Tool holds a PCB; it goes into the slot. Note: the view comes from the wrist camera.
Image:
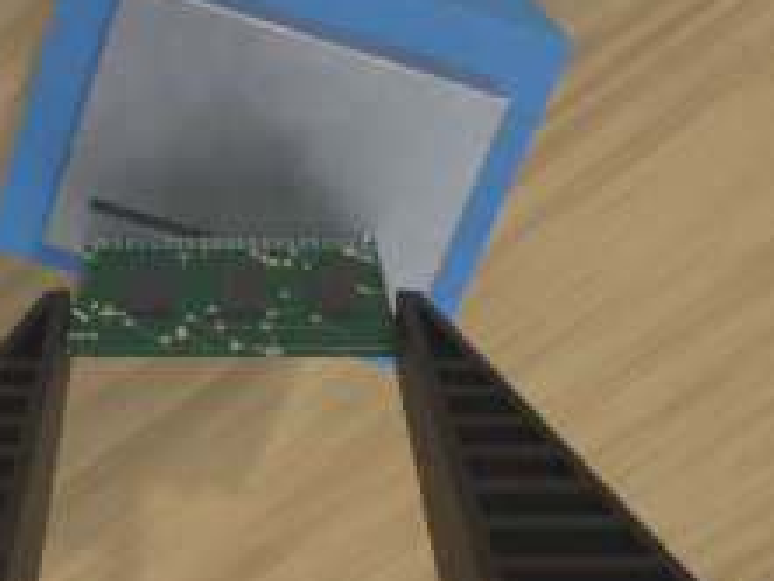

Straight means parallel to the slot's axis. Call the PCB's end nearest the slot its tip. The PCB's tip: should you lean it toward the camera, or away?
away
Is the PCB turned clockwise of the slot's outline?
No.
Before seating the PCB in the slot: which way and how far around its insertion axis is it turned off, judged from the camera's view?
counterclockwise 18°
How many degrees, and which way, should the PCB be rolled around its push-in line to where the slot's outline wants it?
18° clockwise.
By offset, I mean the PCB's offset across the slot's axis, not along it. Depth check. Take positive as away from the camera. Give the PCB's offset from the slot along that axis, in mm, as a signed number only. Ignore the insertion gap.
-1.7
